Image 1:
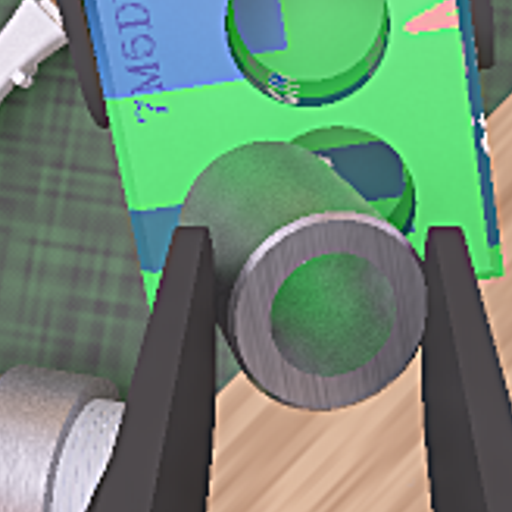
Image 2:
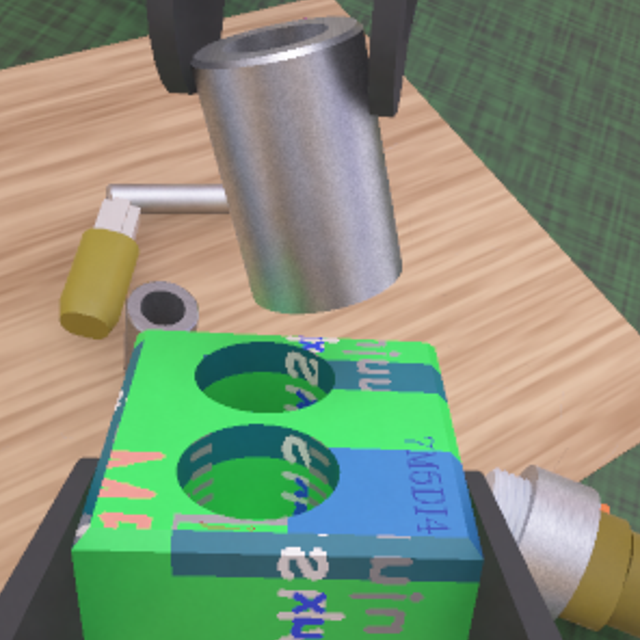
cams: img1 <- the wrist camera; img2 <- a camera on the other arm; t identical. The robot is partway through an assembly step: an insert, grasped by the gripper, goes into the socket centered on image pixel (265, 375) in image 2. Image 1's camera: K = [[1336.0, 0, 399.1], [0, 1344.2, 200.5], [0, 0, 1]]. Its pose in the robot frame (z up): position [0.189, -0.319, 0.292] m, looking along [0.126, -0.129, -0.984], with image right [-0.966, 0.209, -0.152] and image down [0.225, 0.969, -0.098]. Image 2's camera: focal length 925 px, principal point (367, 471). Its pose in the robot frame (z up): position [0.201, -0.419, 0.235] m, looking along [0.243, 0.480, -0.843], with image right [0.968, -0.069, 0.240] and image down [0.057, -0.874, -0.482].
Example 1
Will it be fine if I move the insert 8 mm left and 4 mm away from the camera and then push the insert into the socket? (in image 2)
Not yet. Swing the insert's rear end 15 degrees right, pivoting on its leading end. Then make that move, and slide it straight in.
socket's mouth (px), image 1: (337, 203)
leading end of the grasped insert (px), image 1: (265, 226)
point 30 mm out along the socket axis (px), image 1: (341, 286)
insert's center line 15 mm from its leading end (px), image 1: (297, 267)
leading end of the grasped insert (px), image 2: (327, 278)
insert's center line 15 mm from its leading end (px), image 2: (302, 163)
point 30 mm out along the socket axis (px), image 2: (269, 166)
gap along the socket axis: 17 mm
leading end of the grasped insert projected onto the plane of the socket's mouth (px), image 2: (320, 391)
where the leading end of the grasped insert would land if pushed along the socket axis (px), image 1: (270, 184)

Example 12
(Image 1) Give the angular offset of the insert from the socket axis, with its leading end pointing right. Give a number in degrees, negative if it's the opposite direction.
-15

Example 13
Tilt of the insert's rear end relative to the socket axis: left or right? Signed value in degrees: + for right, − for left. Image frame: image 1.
15

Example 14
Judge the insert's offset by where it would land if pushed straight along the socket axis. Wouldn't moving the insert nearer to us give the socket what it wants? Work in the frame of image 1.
No

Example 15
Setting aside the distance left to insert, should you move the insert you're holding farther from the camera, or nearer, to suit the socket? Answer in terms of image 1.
Farther
